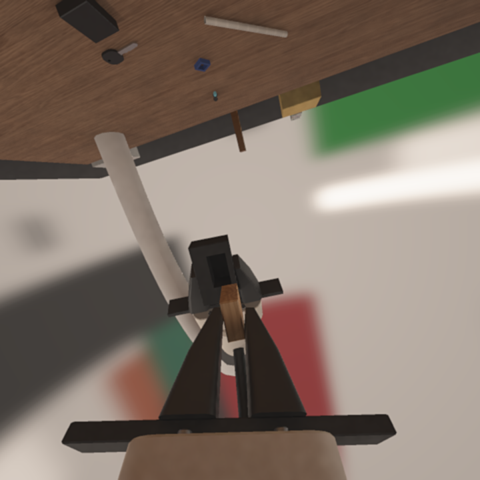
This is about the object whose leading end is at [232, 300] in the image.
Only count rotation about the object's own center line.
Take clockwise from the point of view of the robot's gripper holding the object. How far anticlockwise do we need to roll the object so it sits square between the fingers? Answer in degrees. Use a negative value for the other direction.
-11
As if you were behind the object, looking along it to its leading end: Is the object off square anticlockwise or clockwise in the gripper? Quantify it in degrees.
anticlockwise, 11°
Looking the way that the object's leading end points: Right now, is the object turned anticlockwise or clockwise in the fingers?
anticlockwise
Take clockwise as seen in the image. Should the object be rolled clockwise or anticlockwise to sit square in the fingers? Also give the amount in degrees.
clockwise, 11°
